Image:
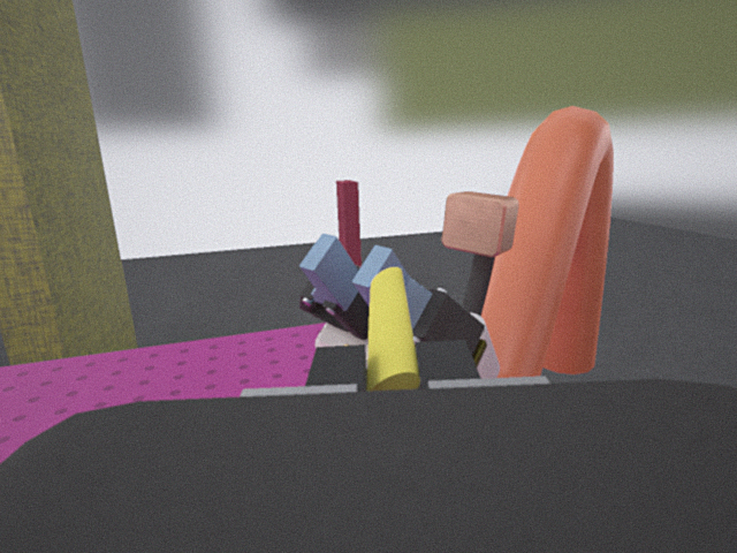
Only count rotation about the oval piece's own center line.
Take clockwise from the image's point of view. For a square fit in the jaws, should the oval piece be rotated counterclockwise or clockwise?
Clockwise
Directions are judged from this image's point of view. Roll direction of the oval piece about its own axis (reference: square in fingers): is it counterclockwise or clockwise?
Counterclockwise
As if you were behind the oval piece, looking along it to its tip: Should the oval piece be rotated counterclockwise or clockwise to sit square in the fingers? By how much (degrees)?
Clockwise, 30°
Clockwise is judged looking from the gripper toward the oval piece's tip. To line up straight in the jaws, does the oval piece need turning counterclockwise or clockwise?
Clockwise
